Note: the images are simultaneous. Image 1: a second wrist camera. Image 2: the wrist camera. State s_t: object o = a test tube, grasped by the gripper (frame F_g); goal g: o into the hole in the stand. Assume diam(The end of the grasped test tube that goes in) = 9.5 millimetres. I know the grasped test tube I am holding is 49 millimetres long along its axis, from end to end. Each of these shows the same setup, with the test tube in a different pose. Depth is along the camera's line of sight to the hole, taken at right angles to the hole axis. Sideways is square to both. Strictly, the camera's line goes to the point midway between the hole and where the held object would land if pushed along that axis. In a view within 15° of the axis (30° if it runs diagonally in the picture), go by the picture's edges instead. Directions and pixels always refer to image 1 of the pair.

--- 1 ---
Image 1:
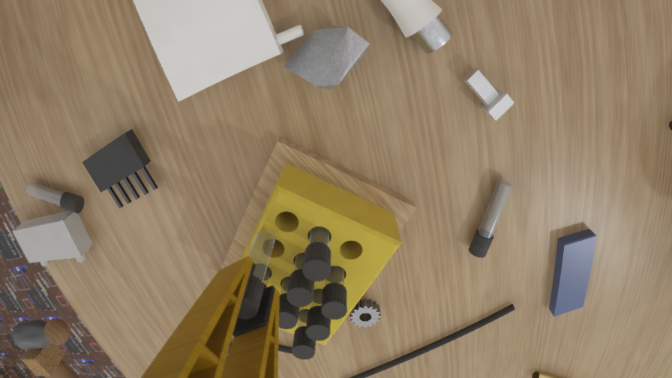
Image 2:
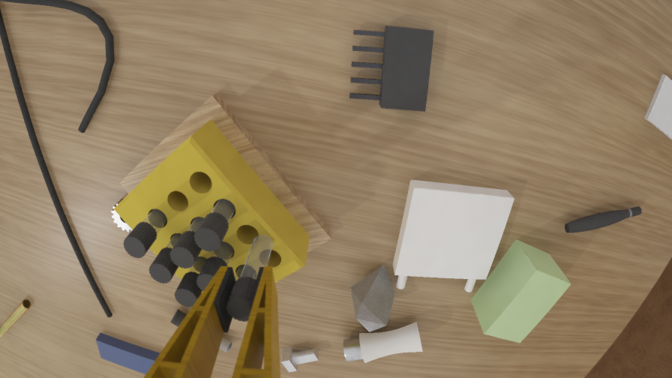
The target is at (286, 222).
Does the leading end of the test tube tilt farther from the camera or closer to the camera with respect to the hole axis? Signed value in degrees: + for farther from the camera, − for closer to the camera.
-1
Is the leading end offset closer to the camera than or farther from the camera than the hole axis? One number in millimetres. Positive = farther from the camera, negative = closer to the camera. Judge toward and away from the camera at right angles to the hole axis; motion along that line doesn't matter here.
9.9
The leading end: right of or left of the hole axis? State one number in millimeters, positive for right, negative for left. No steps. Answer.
-7.7

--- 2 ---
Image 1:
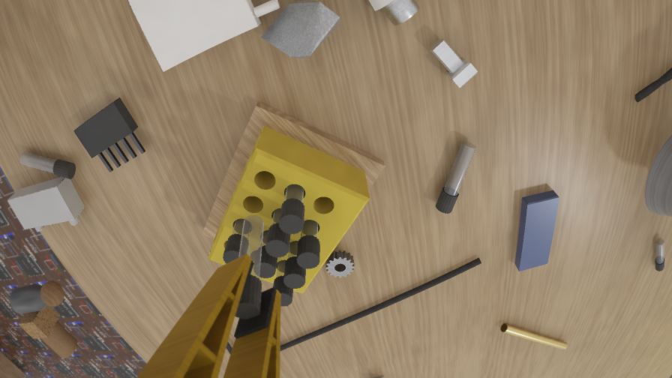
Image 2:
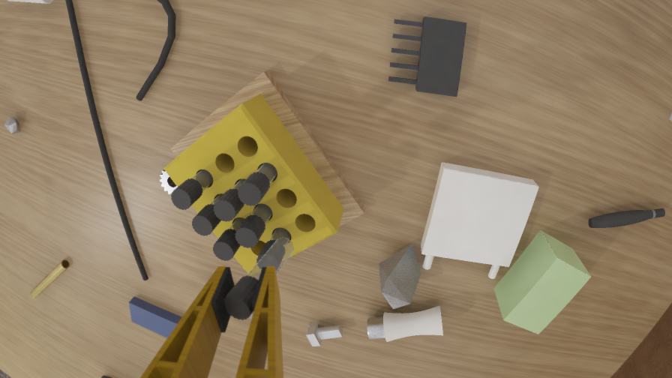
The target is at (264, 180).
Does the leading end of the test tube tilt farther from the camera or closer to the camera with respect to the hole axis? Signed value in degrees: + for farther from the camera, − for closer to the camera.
-6
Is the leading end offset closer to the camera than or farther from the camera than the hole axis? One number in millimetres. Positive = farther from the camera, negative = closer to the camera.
5.0
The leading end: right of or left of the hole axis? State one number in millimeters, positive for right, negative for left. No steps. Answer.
-0.4

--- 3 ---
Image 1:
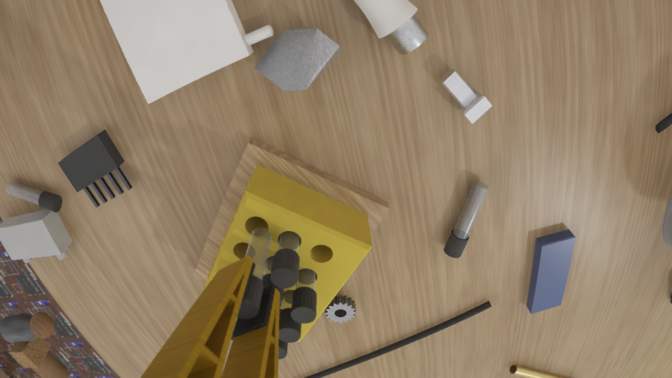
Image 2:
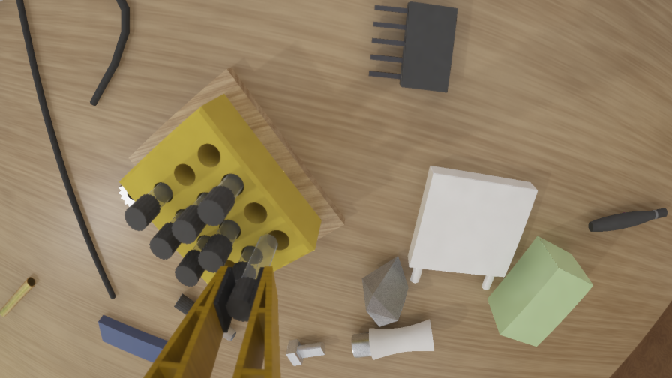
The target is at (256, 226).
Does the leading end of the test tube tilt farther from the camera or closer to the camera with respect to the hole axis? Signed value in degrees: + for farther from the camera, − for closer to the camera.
0
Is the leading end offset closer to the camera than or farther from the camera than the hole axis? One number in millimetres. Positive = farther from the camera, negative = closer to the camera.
2.8
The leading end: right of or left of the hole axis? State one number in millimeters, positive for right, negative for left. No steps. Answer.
3.5

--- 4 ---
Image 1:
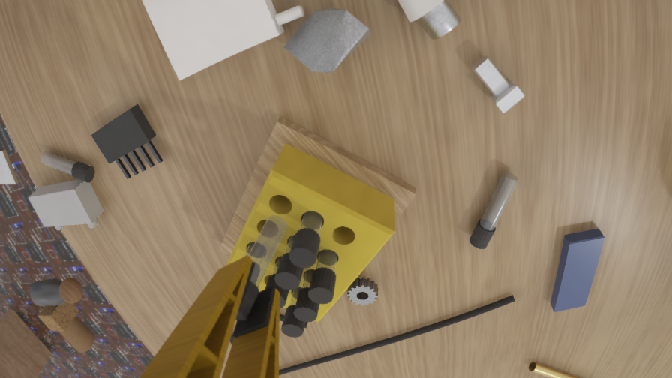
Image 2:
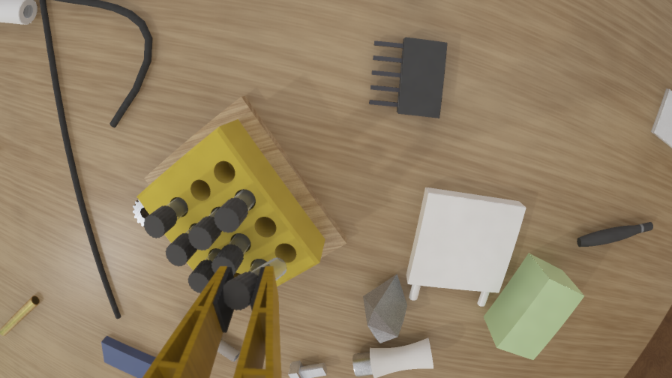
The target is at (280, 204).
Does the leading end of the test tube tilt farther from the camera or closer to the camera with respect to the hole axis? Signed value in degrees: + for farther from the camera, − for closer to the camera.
-16
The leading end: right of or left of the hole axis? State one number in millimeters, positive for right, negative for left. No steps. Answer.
1.8

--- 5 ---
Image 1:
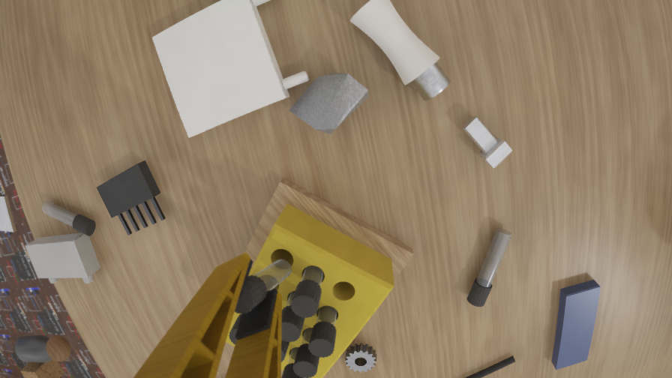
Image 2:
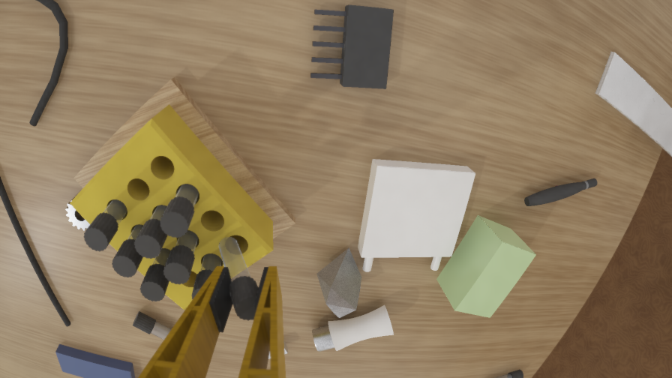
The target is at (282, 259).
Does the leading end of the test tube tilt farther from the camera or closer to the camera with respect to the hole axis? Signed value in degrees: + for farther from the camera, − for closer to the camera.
10
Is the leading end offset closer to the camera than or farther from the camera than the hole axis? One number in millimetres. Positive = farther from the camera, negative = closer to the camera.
3.7
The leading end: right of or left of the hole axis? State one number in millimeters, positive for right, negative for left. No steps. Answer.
2.2

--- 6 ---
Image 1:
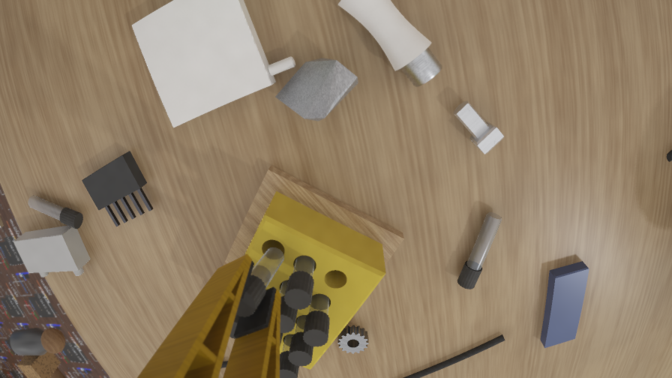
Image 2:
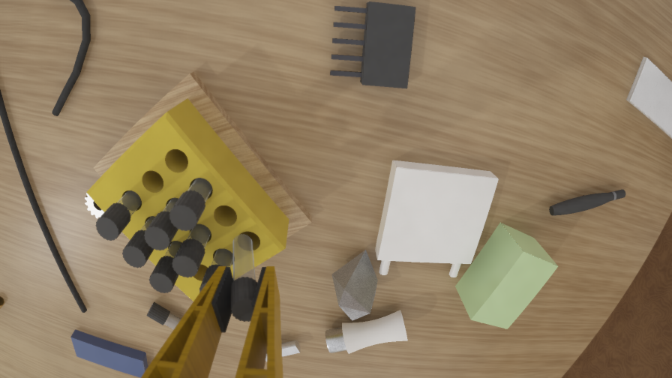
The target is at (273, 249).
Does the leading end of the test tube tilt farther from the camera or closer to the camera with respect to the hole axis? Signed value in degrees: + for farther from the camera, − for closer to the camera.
8
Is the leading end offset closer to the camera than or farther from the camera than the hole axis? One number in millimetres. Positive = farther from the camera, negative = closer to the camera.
2.3
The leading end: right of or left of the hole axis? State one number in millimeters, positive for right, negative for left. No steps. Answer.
1.9
